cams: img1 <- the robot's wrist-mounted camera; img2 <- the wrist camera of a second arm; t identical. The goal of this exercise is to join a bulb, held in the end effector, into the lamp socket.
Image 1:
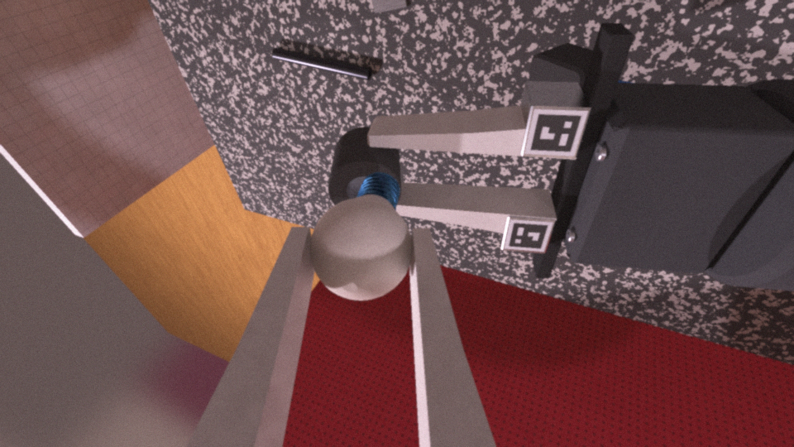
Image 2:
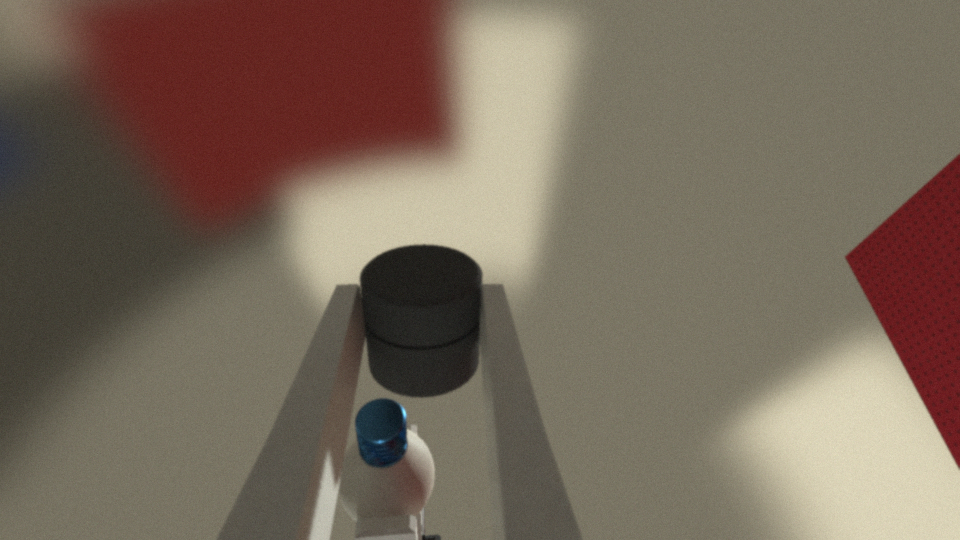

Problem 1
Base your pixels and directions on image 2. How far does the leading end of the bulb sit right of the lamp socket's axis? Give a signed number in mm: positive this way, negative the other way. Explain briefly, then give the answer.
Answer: Leading end at (380, 418), lamp socket at (424, 359)
Gap along the axis ≈ 12.0 mm
Pushed straight in, it lands at (376, 379)
Its miss has a component of 49.3 px left
Scale that way ≈ 4.51 px/mm
Offset = 49.3 / 4.51 = 10.9 mm
So: -10.9

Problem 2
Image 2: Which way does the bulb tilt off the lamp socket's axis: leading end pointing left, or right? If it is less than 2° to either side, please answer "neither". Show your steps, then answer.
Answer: Leading end at (380, 418)
30 mm back along its center line: (387, 481)
If it were straight, that would be at (388, 499)
The difference has a component of 0.5 px left
At about 3.84 px/mm, that's 0.5 / 3.84 = 0.1 mm
Its rear end leans asin(0.1 / 30) = 0° that way
So: neither

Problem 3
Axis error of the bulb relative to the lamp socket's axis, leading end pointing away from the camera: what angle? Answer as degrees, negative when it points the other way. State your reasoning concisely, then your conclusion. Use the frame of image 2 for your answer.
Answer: Leading end at (380, 418)
30 mm back along its center line: (387, 481)
If it were straight, that would be at (388, 499)
The difference has a component of 17.4 px farther from the camera
At about 3.33 px/mm, that's 17.4 / 3.33 = 5.2 mm
Its rear end leans asin(5.2 / 30) = 10° that way, so its leading end points closer to the camera
So: -10

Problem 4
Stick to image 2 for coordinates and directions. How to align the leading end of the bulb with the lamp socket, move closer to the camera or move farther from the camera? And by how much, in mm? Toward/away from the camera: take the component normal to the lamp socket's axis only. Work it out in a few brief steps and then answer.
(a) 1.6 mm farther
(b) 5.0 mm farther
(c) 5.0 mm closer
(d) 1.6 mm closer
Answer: Image 2: leading end at (380, 418), lamp socket at (424, 359)
Image 1: leading end at (381, 187), lamp socket at (364, 191)
Let g be the gap along the axis, d the offset away from image 2's camera, and s the offset to the right in image 2
s ≈ -10.9 mm
In image 2 it looks 12.9 mm out along the axis: 0.76 g - 0.64 d - 0.04 s = 12.9
In image 1 it looks 4.9 mm across the axis (right is positive): -1.0 d + 0.01 s = 4.9
Solving: g = 12.2 mm, d = -5.0 mm
So: b
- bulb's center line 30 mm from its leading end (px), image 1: (359, 256)
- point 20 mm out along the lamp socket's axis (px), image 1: (362, 230)
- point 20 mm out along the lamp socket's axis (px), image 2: (426, 420)
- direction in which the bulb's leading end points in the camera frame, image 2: [0.07, -0.77, -0.63]
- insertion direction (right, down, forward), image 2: [0.03, -0.87, -0.49]
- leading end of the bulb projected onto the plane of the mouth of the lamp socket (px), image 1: (381, 166)
